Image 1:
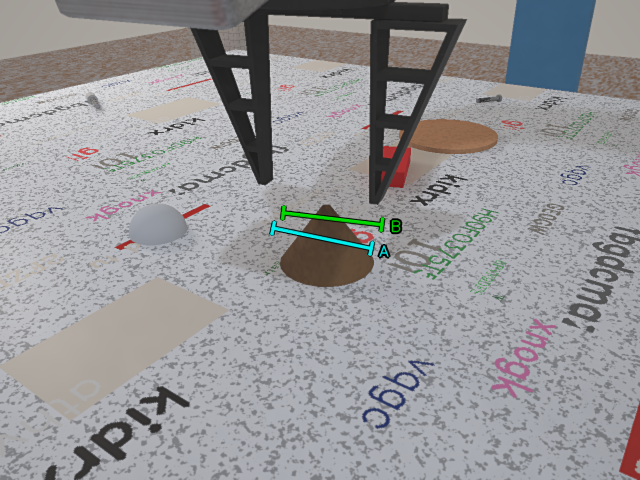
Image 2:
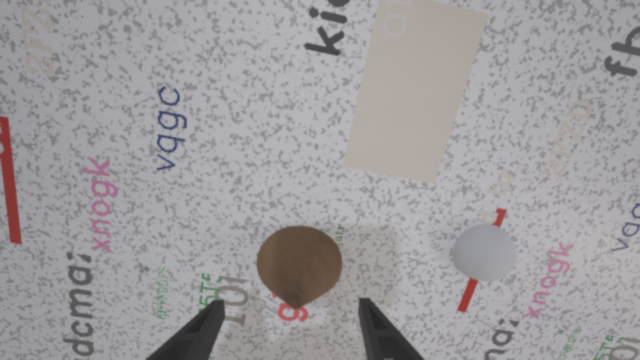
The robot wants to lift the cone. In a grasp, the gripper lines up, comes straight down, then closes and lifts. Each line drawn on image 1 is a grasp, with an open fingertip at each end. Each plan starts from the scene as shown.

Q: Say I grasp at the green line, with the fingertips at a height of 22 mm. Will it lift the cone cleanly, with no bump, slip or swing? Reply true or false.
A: false

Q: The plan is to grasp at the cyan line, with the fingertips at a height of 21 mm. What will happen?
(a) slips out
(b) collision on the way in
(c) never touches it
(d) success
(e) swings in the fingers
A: a
